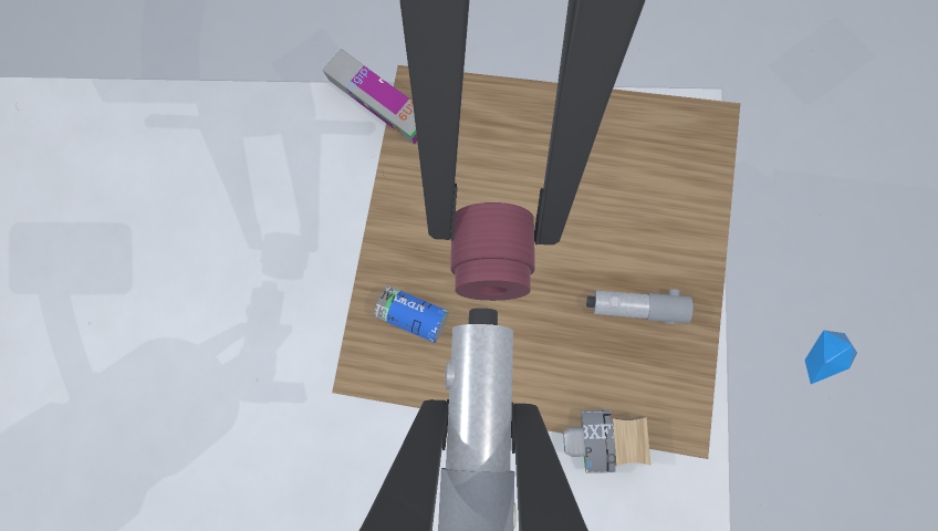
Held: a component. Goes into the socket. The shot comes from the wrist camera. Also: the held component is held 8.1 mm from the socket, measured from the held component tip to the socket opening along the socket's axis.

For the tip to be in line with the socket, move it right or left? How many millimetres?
Right, 2.7 mm

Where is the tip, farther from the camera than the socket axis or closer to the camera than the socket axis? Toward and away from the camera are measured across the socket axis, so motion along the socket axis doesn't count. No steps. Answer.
Closer

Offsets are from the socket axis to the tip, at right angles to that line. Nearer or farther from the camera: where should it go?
farther

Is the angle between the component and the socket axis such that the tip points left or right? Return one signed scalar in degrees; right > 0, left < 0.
2

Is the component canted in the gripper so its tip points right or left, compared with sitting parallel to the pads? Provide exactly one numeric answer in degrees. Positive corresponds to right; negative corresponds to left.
0
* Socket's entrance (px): x=492, y=291
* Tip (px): x=483, y=310
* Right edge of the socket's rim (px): x=508, y=291
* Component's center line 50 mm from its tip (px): x=477, y=493
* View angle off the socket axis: 74°
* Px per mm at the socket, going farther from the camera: 0.9
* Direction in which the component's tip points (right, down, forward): [0.04, -0.96, 0.28]
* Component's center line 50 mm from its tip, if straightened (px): x=482, y=494
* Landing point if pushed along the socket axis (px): x=483, y=284
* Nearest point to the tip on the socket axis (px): x=492, y=316
